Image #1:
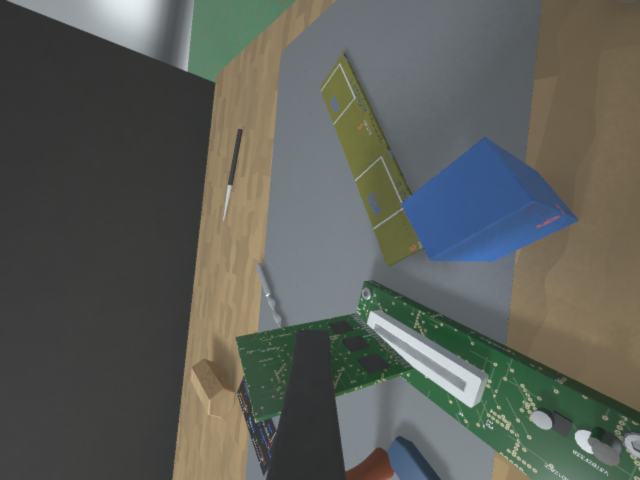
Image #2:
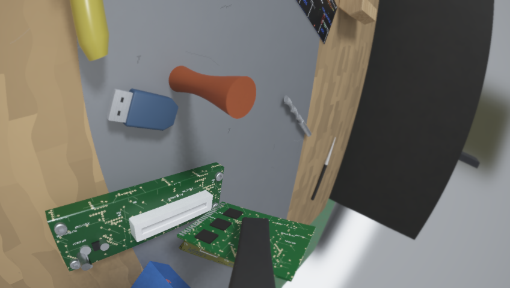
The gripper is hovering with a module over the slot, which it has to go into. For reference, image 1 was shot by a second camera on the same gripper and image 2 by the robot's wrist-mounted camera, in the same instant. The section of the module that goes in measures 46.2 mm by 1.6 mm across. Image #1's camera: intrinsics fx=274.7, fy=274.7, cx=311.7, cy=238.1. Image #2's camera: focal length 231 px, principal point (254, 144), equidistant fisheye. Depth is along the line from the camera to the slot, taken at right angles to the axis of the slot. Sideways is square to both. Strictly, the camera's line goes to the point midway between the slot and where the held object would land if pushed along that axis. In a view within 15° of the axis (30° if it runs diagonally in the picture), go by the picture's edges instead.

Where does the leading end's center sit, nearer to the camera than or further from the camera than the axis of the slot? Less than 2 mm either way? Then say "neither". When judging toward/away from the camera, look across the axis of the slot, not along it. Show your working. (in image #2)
Image #2: leading end at (201, 217), slot at (177, 217)
Image #1: leading end at (380, 337), slot at (412, 351)
Let g be the gap along the axis, d the offset away from image #2's camera, and s the offset downward in image #2
s ≈ -10.1 mm
In image #2 it looks 10.9 mm out along the axis: 0.79 g + 0.62 d + 0.03 s = 10.9
In image #1 it looks -10.0 mm across the axis (down is positive): -0.99 d + 0.17 s = -10.0
Solving: g = 7.6 mm, d = 8.4 mm
=> Further

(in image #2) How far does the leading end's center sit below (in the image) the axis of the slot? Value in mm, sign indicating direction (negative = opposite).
-10.1

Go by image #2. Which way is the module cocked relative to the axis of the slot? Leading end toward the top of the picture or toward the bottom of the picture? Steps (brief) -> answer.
Leading end at (201, 217)
50 mm back along its center line: (277, 243)
If it were straight, that would be at (265, 265)
The difference has a component of 25.8 px toward the top of the picture
At about 1.86 px/mm, that's 25.8 / 1.86 = 13.9 mm
Its rear end leans asin(13.9 / 50) = 16° that way, so its leading end points toward the bottom of the picture
=> Down

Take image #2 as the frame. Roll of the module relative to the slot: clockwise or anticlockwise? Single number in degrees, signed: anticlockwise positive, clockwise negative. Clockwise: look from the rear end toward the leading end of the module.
0
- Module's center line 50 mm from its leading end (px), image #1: (281, 362)
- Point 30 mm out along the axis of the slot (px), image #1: (369, 365)
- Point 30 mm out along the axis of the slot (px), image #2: (210, 247)
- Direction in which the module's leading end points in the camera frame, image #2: [-0.90, -0.14, 0.41]
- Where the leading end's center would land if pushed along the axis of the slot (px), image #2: (194, 211)
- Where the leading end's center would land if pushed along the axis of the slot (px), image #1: (390, 335)
